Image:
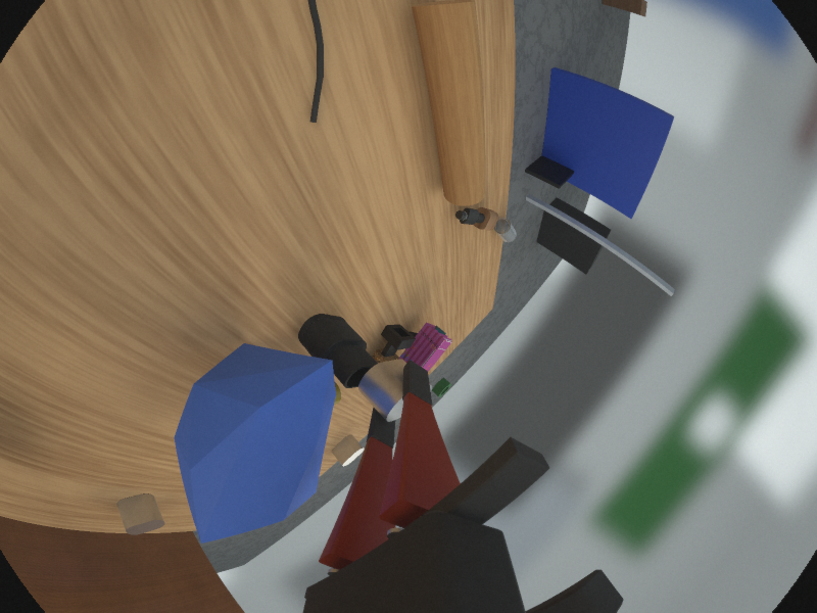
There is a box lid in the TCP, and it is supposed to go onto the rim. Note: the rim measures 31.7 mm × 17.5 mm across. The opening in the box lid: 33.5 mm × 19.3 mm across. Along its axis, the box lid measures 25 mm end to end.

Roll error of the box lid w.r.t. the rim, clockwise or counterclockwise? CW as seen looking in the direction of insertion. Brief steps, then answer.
Across its leading end, its midline runs from (373, 389) to (391, 360)
Matched to the rim, that would run from (372, 390) to (393, 360)
So it's rolled about 7° counterclockwise
Final answer: Counterclockwise

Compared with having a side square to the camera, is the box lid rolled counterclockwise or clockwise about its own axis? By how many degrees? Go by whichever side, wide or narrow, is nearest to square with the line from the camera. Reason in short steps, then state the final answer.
Across its leading end, its midline runs from (373, 389) to (391, 360)
Square to the camera, that would run from (368, 389) to (396, 361)
So it's rolled about 33° counterclockwise
Final answer: 33 degrees counterclockwise

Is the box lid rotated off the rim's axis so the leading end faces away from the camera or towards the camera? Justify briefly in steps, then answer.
Leading end at (382, 375)
10 mm back along its center line: (393, 386)
If it were straight, that would be at (393, 386)
The difference has a component of 0.2 px towards the camera
At about 0.54 px/mm, that's 0.2 / 0.54 = 0.4 mm
Its back end leans asin(0.4 / 10) = 2° that way, so its leading end points away from the camera
Final answer: Away

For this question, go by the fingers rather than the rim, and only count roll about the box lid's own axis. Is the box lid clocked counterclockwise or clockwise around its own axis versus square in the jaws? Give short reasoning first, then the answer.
Across its leading end, its midline runs from (373, 389) to (391, 360)
Square in the fingers, that would run from (372, 390) to (393, 360)
So it's rolled about 7° counterclockwise
Final answer: Counterclockwise

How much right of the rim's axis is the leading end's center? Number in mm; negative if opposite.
8.7

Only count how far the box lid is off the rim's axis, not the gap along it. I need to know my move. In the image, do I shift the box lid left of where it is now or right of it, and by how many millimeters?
Left of it, 8.7 mm
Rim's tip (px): (364, 377)
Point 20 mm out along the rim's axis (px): (385, 400)
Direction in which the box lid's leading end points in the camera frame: [-0.68, -0.55, 0.49]
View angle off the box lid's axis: 66 degrees
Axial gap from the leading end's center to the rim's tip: 7.0 mm
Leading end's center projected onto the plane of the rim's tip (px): (375, 367)
